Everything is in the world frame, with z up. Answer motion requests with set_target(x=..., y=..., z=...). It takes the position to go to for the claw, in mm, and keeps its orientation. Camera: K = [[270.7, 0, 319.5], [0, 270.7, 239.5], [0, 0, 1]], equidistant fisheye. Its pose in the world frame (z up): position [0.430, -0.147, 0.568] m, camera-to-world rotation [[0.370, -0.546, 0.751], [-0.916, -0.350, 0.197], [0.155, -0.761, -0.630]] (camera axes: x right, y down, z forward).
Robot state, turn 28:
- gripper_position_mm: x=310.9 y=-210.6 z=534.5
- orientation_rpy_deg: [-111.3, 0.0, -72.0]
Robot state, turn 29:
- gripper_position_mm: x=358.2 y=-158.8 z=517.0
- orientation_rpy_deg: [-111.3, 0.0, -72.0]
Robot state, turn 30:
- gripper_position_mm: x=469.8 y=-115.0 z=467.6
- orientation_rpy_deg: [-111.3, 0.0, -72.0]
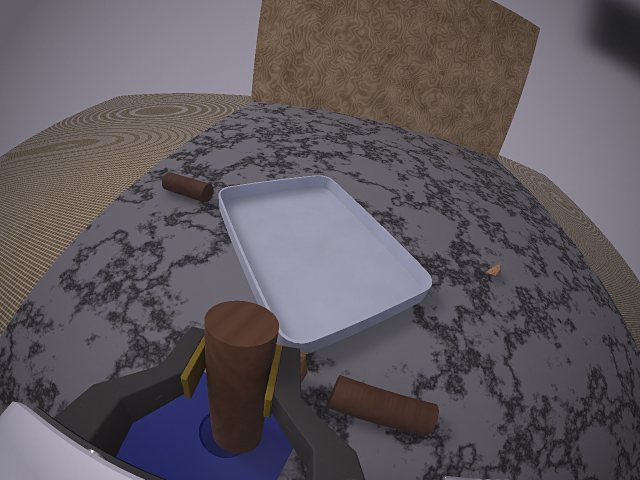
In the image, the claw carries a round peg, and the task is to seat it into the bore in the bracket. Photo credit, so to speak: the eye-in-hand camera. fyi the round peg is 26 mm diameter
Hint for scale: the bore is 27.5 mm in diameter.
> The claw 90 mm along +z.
set_target(x=469.8, y=-115.0, z=557.6)

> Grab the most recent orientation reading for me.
[-111.3, 0.0, -72.0]

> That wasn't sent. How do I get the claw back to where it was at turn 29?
set_target(x=358.2, y=-158.8, z=517.0)
